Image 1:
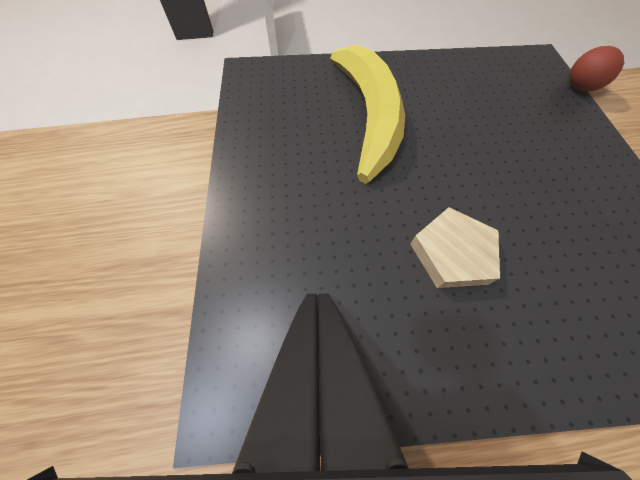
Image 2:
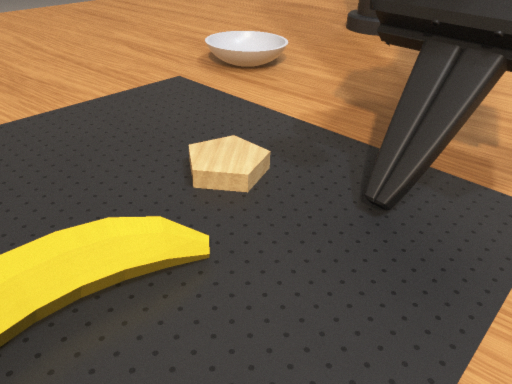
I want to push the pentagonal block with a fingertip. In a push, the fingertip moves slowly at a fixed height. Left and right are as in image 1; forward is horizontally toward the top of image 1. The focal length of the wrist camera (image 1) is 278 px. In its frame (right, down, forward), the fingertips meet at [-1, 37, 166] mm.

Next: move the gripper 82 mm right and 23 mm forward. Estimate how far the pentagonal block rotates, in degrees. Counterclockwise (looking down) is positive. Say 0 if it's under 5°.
14
